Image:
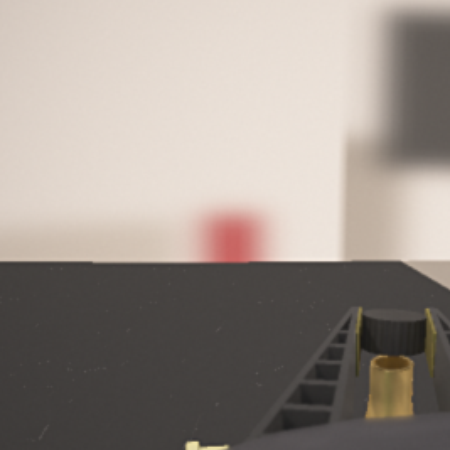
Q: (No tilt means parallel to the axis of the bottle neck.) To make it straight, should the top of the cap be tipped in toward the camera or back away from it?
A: It should be tipped 7 degrees in toward the camera.
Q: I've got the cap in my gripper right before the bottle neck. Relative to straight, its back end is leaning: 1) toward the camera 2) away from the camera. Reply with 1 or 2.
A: 2
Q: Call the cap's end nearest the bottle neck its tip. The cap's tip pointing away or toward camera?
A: toward
